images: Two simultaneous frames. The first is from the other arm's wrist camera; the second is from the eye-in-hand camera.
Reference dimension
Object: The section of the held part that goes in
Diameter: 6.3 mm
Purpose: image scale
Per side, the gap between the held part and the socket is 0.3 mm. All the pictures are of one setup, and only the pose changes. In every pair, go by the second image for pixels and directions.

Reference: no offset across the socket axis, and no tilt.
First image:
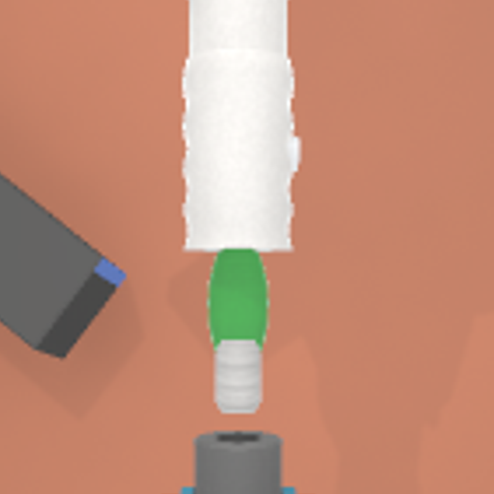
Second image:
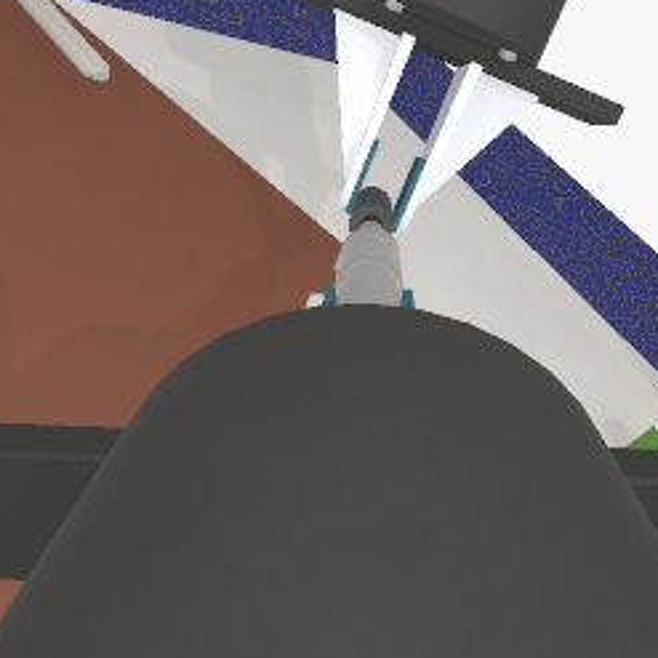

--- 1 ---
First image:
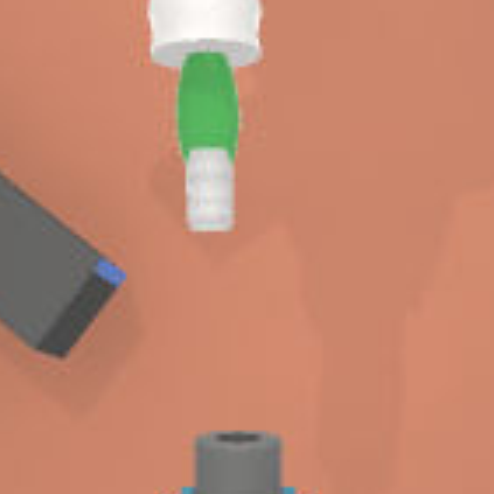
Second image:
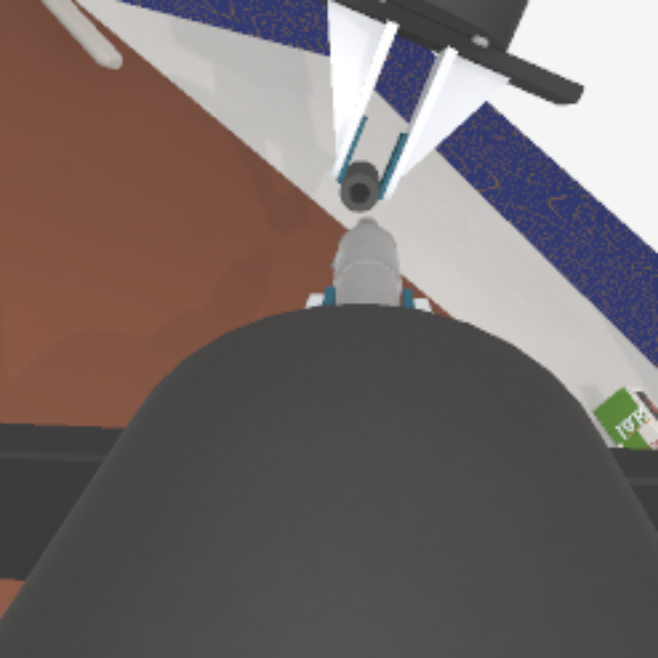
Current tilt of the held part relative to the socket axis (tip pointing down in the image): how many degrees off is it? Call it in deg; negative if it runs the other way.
-1.2
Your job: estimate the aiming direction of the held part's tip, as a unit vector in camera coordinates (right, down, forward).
[0.02, -0.35, 0.94]

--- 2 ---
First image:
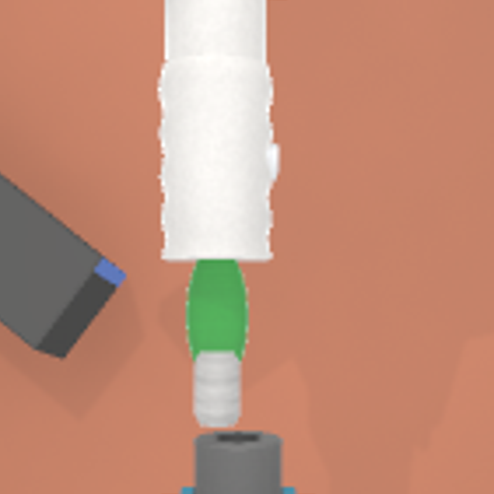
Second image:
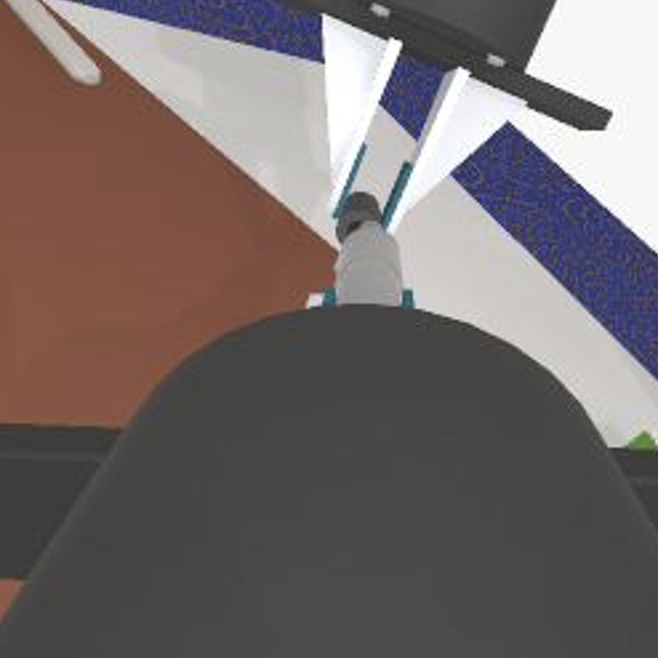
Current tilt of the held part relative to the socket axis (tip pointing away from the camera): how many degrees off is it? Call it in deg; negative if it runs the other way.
0.0
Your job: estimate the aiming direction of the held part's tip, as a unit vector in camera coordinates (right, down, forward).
[0.04, -0.33, 0.94]

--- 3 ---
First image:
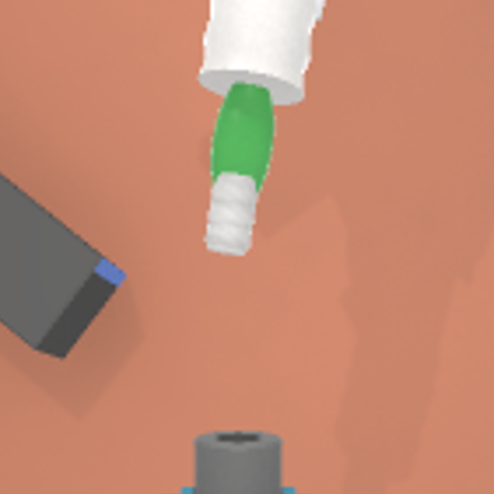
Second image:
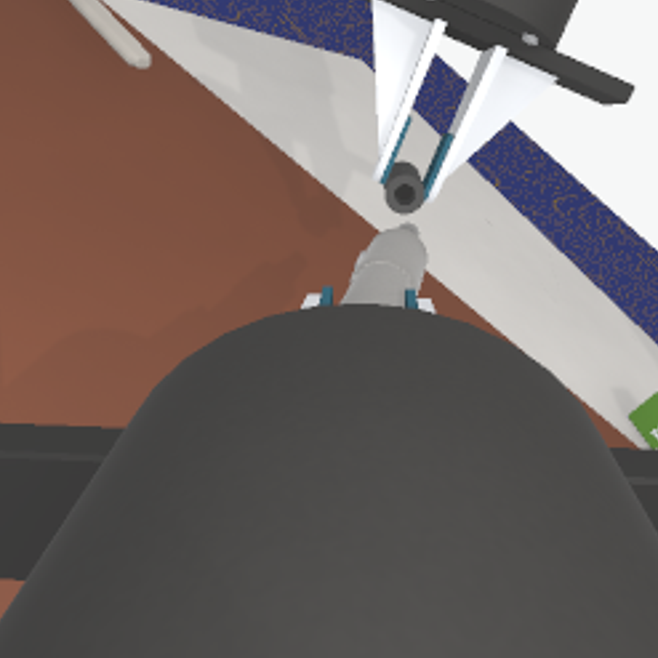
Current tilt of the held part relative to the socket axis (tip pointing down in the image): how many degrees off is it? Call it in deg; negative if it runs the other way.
0.3
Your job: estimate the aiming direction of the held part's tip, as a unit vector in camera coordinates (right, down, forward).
[0.20, -0.32, 0.92]

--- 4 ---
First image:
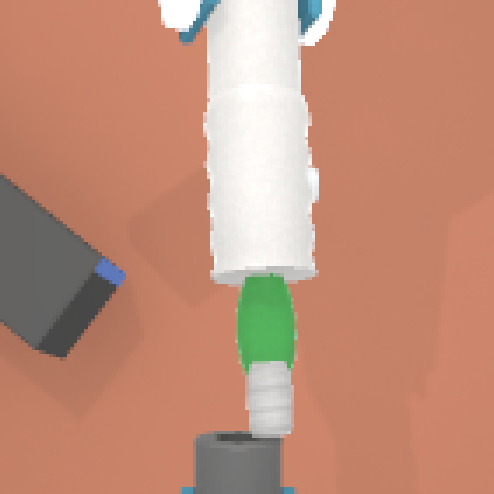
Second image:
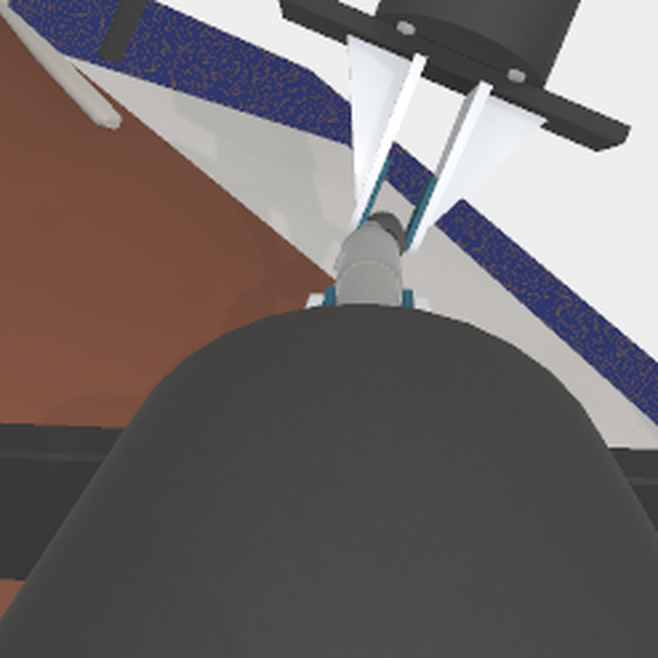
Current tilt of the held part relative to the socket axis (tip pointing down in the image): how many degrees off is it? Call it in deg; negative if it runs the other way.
-9.6
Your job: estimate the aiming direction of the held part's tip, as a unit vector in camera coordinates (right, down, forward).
[0.04, -0.33, 0.94]

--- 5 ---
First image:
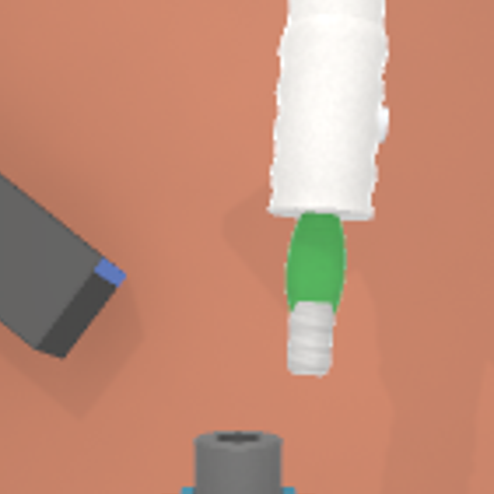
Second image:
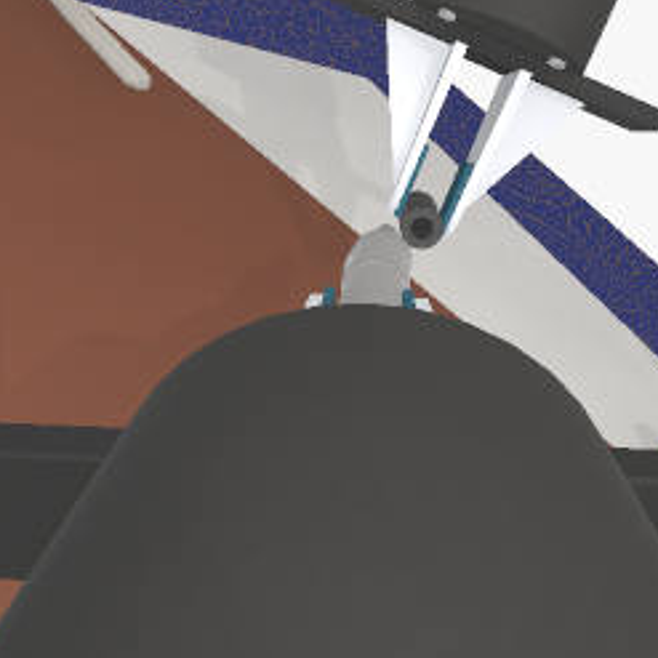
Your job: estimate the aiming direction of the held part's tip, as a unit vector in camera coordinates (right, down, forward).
[0.11, -0.32, 0.94]
